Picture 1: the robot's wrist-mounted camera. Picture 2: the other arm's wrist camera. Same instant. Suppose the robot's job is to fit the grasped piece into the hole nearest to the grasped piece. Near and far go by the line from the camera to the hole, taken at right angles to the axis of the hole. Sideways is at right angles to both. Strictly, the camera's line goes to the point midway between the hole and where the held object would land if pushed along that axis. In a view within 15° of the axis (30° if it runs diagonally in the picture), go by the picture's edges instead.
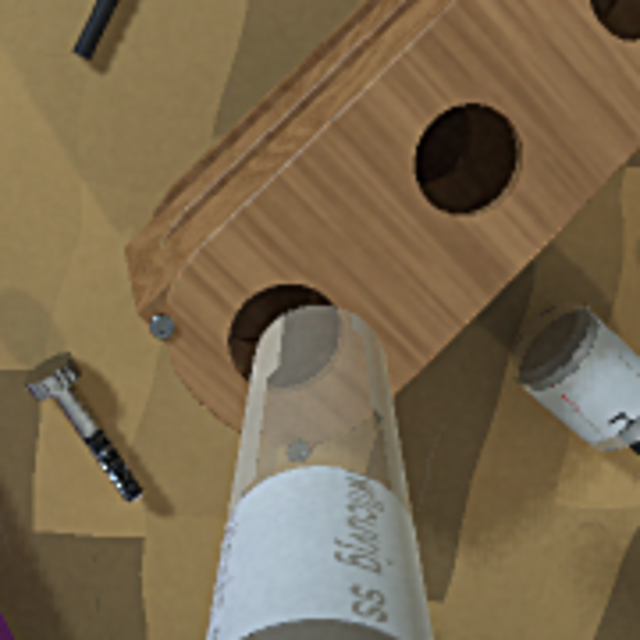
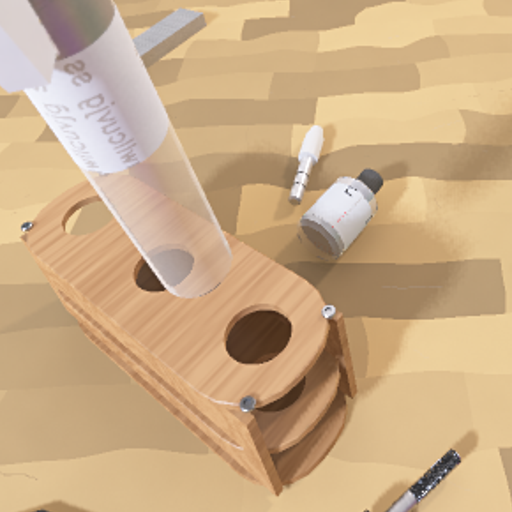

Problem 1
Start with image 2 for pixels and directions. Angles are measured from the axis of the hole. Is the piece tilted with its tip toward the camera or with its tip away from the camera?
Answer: It's tilted 11.8° with its tip away from the camera.
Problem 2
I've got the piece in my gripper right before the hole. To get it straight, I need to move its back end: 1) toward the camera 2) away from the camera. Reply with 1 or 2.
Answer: 2
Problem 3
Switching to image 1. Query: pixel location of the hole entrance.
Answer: (286, 339)
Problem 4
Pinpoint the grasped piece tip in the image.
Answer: (320, 364)
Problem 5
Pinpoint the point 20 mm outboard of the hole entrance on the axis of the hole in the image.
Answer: (310, 380)
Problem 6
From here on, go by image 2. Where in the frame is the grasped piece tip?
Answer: (196, 265)
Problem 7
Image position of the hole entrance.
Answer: (257, 332)
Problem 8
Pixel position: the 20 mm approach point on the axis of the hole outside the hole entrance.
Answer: (243, 290)
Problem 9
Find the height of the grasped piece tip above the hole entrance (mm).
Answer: 35.8 mm
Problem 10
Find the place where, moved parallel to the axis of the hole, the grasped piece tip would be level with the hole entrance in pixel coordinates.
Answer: (228, 344)
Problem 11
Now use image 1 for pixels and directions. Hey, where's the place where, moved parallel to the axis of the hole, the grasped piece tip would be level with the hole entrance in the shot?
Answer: (274, 292)
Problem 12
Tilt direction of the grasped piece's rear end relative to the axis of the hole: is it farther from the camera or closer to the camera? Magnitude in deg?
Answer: closer, 6.6°
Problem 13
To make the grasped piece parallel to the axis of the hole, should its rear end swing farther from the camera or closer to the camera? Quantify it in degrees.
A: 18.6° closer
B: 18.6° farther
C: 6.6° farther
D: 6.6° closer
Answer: C
